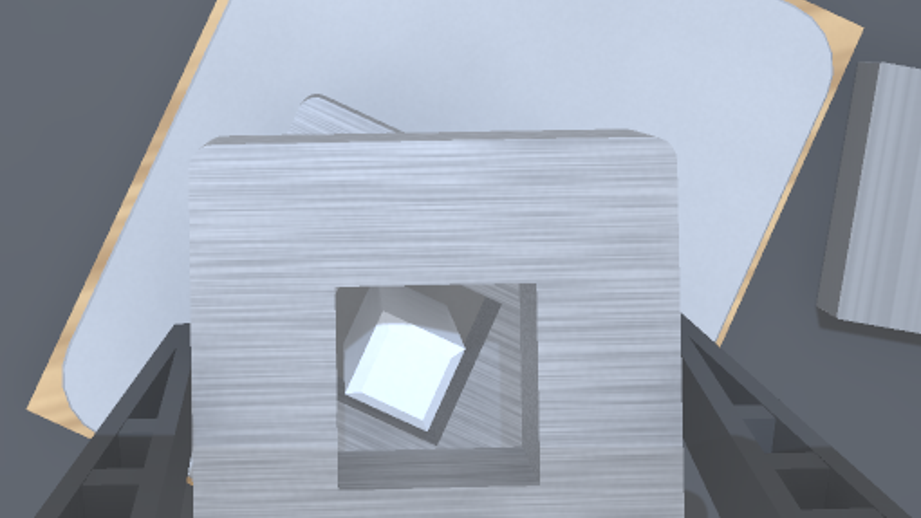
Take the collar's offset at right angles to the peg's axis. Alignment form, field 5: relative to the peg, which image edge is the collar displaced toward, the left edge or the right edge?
Right edge

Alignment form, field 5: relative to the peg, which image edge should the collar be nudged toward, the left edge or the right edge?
Left edge

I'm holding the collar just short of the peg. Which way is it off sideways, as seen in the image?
Right.

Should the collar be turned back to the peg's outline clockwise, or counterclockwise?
clockwise

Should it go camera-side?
No.
